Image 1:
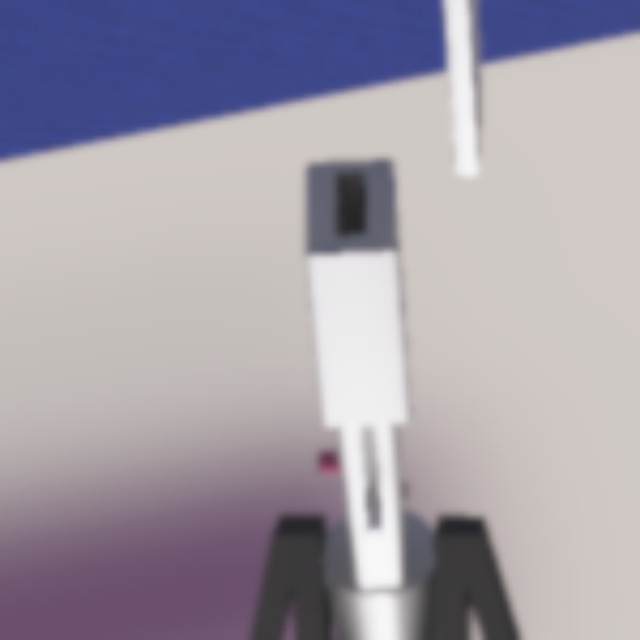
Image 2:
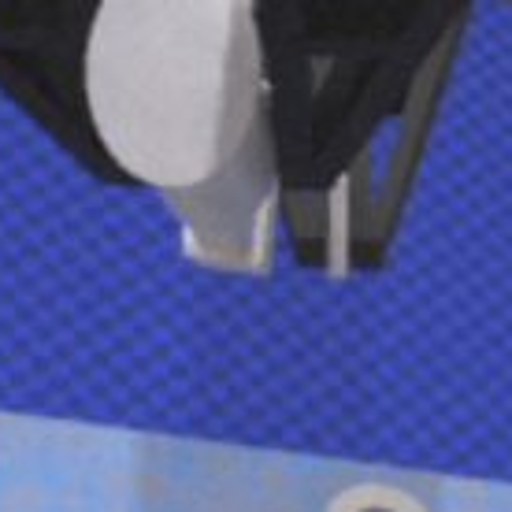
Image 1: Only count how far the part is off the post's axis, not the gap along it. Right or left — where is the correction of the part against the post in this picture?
Right
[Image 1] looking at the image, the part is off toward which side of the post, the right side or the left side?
the left side
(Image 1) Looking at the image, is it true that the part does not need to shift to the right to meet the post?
No
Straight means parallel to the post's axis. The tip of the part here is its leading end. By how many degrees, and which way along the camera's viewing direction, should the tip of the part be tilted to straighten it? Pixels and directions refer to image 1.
7° toward the camera
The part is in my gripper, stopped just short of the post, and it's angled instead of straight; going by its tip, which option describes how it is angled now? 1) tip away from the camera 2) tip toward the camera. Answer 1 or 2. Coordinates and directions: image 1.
1
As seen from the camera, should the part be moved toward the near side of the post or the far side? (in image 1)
far
